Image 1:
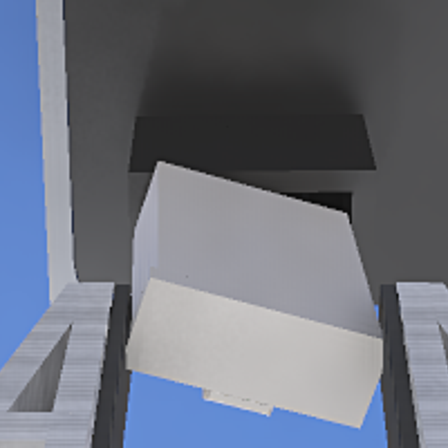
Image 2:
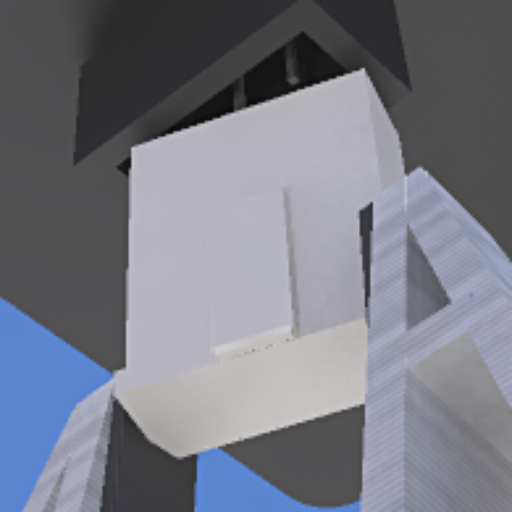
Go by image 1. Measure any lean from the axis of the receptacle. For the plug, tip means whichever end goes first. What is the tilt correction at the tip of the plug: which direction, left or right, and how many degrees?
Right, 2°
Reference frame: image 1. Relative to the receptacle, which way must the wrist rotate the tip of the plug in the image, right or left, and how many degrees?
Right, 2 degrees
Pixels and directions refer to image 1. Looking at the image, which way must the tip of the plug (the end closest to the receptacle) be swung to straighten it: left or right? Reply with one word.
right
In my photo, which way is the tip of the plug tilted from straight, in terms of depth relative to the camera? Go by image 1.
Away from the camera
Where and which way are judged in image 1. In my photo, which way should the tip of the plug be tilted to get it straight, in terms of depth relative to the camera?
Toward the camera
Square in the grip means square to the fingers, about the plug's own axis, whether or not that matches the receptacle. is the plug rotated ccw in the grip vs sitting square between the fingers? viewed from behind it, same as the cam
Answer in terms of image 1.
no
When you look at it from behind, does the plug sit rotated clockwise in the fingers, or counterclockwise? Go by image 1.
clockwise
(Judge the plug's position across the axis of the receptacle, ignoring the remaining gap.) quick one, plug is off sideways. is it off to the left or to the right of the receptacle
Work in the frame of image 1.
to the left
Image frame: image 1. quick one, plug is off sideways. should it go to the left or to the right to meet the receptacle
to the right
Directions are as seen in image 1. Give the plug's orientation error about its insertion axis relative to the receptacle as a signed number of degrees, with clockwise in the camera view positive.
19°
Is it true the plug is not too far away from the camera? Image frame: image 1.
Yes
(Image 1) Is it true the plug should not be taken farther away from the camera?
No
